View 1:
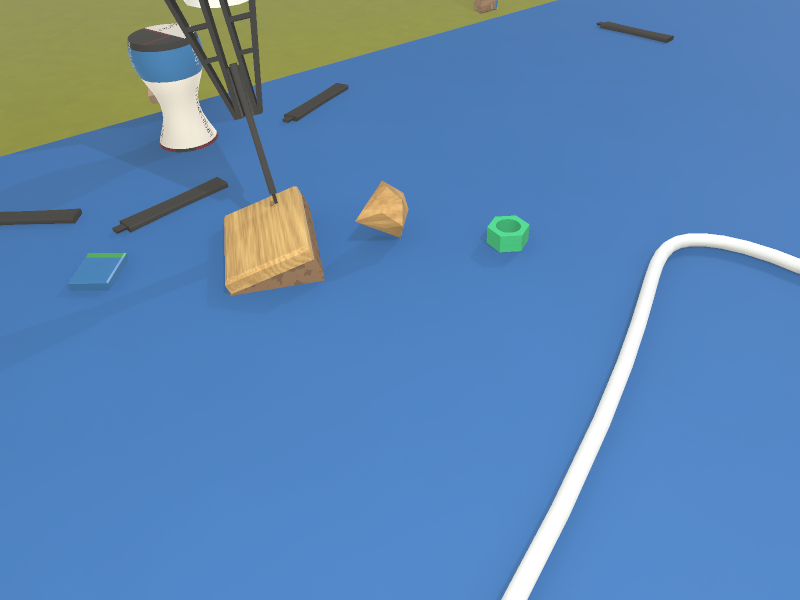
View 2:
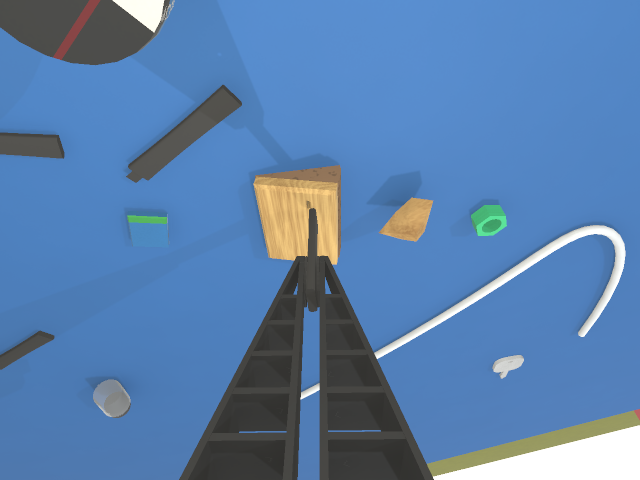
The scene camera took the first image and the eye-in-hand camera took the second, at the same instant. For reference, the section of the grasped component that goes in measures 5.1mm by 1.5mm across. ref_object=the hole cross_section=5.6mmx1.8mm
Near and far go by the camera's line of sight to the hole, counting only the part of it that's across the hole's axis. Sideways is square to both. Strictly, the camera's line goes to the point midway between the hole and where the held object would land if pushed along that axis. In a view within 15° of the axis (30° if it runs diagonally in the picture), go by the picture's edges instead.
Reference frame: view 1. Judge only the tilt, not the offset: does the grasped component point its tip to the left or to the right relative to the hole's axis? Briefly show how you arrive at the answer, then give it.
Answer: Tip at (276, 202)
50 mm back along its center line: (241, 89)
If it were straight, that would be at (220, 104)
The difference has a component of 25.8 px to the right
At about 2.44 px/mm, that's 25.8 / 2.44 = 10.6 mm
Its rear end leans asin(10.6 / 50) = 12° that way, so its tip points to the left
So: Left
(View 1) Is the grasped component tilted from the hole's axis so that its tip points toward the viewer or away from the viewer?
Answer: Toward
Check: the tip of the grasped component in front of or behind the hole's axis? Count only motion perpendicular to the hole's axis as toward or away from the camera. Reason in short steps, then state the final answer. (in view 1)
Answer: View 1: tip at (276, 202), hole at (272, 203)
View 2: tip at (313, 212), hole at (308, 204)
Let g be the gap along the axis, d the offset away from view 1's camera, and s the offset to the right in view 1
s ≈ 1.7 mm
In view 1 it looks -0.5 mm out along the axis: 0.88 g + 0.47 d = -0.5
In view 2 it looks 3.0 mm out along the axis: 0.73 g - 0.63 d - 0.28 s = 3.0
Solving: g = 1.5 mm, d = -3.8 mm
So: In front
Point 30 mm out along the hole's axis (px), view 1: (240, 148)
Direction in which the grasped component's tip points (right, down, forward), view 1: [0.22, 0.89, 0.40]
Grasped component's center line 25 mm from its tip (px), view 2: (312, 242)
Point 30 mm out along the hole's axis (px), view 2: (296, 256)
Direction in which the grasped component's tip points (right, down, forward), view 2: [0.00, -0.55, 0.84]
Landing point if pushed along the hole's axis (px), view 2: (314, 210)
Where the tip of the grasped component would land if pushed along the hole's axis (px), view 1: (277, 205)
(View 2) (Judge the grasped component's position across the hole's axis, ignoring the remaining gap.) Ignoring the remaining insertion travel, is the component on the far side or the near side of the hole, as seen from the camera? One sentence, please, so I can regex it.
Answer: It is on the far side.
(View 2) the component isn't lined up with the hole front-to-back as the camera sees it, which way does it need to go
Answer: forward, toward the camera
